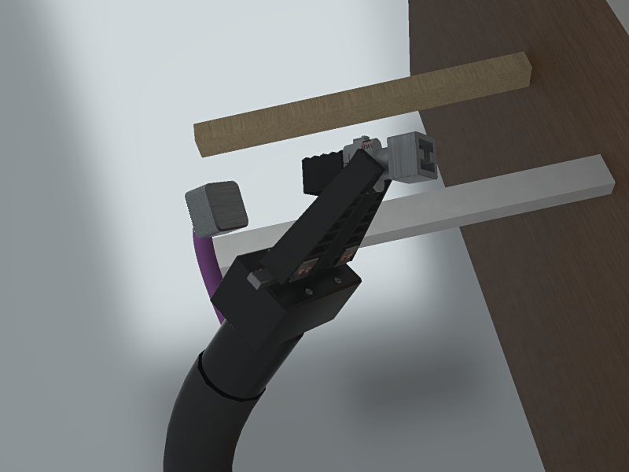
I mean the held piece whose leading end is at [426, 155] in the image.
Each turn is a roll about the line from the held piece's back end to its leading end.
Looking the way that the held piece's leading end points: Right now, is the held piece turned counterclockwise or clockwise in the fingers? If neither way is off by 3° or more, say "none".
counterclockwise
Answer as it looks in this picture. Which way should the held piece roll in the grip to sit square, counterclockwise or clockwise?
counterclockwise
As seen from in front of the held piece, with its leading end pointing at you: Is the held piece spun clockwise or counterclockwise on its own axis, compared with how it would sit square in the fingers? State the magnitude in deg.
clockwise, 11°
